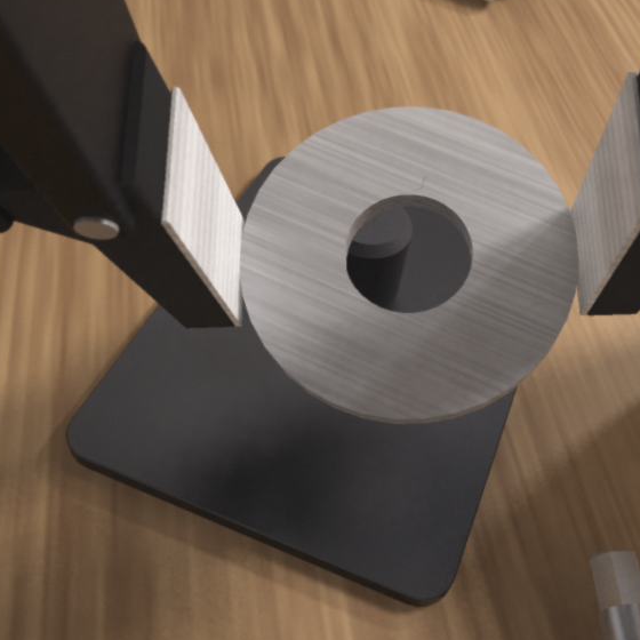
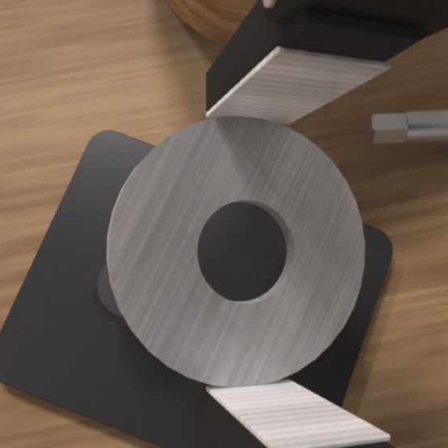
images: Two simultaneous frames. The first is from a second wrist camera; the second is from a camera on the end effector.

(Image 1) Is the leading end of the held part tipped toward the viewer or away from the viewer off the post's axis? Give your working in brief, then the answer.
If it were straight, the held part would be seen about 43° from end-on
It's seen about 24° from end-on
Its rear end leans 43 - 24 = 19° toward the viewer, so its leading end points away from the viewer
Final answer: Away

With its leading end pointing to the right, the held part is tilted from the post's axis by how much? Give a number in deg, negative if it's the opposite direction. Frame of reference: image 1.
7

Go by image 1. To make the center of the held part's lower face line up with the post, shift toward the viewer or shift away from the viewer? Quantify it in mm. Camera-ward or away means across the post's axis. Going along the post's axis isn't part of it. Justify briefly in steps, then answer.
Image 1: leading end at [408, 262], post at [368, 217]
Image 2: leading end at [240, 251], post at [129, 284]
Let g be the gap along the axis, d the offset away from image 1's camera, and s the offset to the right in image 1
s ≈ 9.1 mm
In image 1 it looks -6.3 mm out along the axis: 0.72 g + 0.7 d - 0.03 s = -6.3
In image 2 it looks -15.6 mm out along the axis: 0.23 g + 0.89 d + 0.39 s = -15.6
Solving: g = 16.8 mm, d = -25.8 mm
Final answer: 25.8 mm away

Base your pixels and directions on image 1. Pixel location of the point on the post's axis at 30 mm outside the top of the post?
[389, 96]

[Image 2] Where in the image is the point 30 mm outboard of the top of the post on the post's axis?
[98, 264]

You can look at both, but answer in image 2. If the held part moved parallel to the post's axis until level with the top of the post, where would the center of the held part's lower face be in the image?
[240, 264]

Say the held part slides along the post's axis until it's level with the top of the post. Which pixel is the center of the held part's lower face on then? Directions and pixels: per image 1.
[393, 321]

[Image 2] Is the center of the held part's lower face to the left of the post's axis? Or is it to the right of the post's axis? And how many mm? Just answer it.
27.0 mm right

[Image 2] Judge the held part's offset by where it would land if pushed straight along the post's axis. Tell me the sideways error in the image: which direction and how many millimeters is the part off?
Right, 27.0 mm

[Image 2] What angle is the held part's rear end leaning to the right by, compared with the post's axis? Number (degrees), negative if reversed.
18
